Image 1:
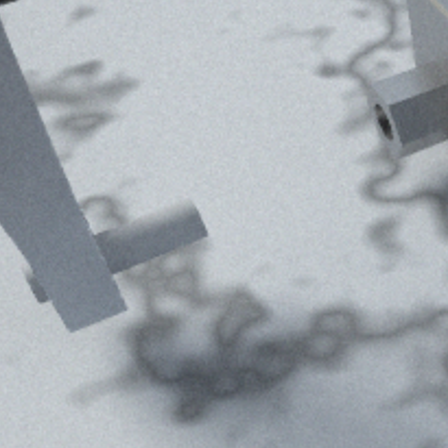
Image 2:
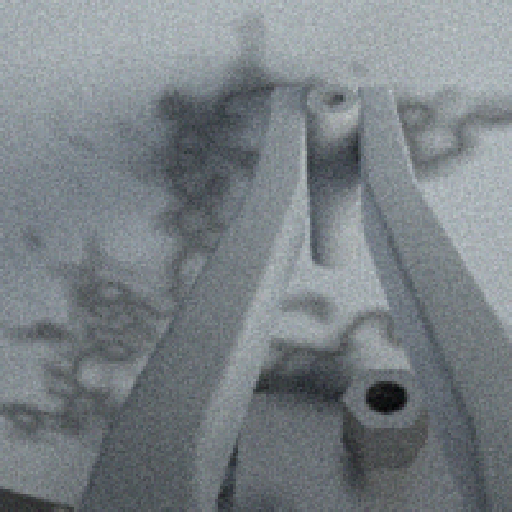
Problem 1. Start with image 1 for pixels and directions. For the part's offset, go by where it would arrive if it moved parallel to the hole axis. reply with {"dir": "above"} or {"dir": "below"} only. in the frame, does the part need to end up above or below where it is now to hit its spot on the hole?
{"dir": "above"}
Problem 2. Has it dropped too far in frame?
Yes
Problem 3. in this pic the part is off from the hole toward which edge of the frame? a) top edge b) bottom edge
b
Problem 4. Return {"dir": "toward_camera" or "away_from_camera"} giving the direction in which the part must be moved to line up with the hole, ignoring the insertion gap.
{"dir": "away_from_camera"}
